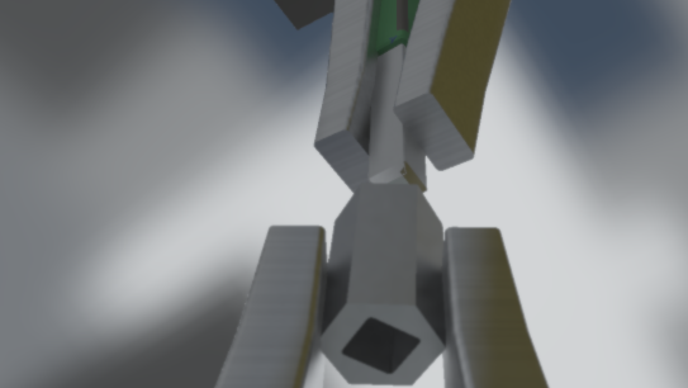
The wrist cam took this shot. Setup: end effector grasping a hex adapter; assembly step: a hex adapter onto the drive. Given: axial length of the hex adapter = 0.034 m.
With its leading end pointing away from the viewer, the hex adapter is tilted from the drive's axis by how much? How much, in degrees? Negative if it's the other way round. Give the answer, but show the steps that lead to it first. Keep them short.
If it were straight, the hex adapter would be seen about 40° from end-on
It's seen about 37° from end-on
Its tail end leans 40 - 37 = 3° toward the viewer, so its leading end points away from the viewer
=> 3
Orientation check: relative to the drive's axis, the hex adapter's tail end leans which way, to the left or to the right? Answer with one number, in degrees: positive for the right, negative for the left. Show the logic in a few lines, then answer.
Leading end at [388, 221]
30 mm back along its center line: [381, 329]
If it were straight, that would be at [388, 337]
The difference has a component of 6.2 px to the left
At about 6.01 px/mm, that's 6.2 / 6.01 = 1.0 mm
Its tail end leans asin(1.0 / 30) = 2° that way, so its leading end points to the right
=> -2
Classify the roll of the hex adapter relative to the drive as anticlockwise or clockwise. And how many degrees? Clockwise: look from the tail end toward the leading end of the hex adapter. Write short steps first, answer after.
Across its leading end, its midline runs from [347, 201] to [428, 241]
Matched to the drive, that would run from [362, 188] to [413, 253]
So it's rolled about 27° anticlockwise
=> Anticlockwise, 27°
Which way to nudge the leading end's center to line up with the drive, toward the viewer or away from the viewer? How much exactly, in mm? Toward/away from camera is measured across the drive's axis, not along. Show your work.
Leading end at [388, 221], drive at [398, 190]
Gap along the axis ≈ 13.0 mm
Pushed straight on, it lands at [389, 181]
Its miss has a component of 9.4 px toward the viewer
Scale that way ≈ 3.79 px/mm
Offset = 9.4 / 3.79 = 2.5 mm
=> Away, 2.5 mm
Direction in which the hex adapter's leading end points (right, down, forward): [0.01, -0.59, 0.80]
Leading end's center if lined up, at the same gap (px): [398, 231]
